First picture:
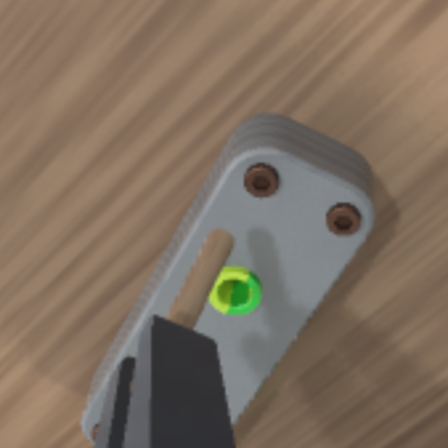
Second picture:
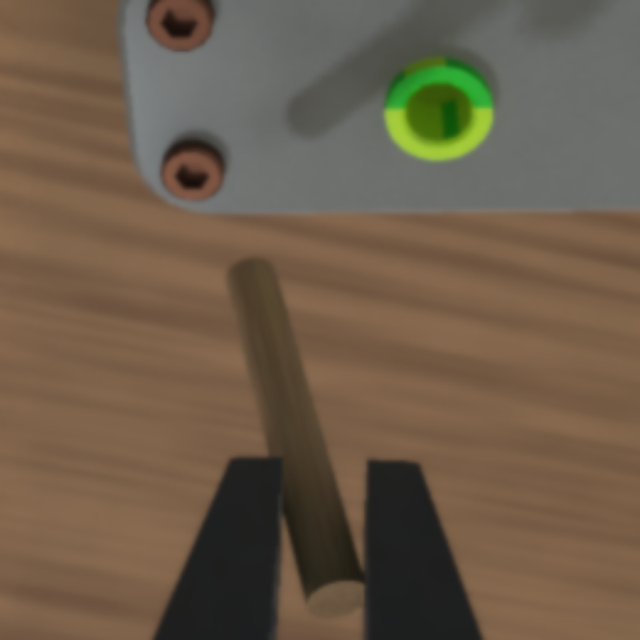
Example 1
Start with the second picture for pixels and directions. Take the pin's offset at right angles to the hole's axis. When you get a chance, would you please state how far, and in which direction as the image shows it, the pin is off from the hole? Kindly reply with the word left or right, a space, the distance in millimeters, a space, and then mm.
left 15.3 mm
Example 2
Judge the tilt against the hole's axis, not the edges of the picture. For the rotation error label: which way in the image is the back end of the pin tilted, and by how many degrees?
Right, 14°
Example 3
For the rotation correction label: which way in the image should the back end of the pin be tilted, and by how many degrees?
Left, 14°
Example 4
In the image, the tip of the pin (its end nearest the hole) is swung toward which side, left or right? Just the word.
left
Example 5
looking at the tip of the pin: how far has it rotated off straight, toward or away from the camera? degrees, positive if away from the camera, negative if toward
-9°
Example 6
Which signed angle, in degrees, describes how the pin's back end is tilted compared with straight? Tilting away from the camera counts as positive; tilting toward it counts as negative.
+9°
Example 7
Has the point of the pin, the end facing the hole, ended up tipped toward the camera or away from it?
Toward the camera
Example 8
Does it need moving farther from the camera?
No.
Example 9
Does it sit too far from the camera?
Yes.
